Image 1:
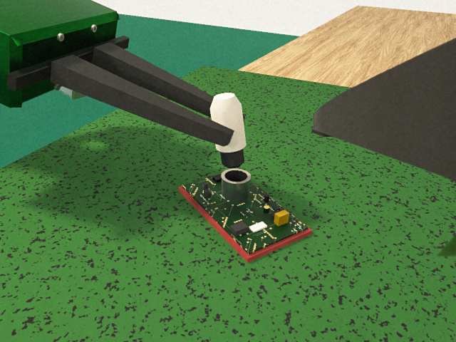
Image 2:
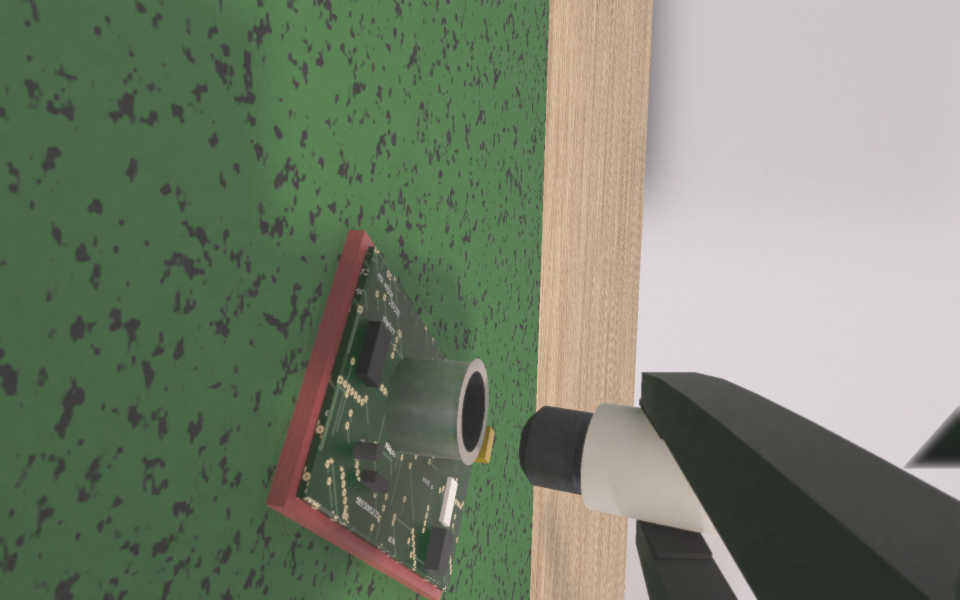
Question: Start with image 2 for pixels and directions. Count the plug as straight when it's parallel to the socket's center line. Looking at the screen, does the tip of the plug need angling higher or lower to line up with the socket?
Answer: Lower
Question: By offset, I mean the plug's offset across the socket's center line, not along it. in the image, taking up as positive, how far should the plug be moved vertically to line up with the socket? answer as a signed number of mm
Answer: +5.2 mm
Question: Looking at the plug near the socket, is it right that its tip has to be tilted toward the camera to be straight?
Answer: Yes
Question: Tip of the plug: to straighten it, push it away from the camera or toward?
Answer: Toward
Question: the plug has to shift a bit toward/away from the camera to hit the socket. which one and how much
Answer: toward, 1.3 mm
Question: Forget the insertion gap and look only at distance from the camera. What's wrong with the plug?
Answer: Too far from the camera.
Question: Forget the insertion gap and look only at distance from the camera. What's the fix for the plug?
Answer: Move it toward the camera.
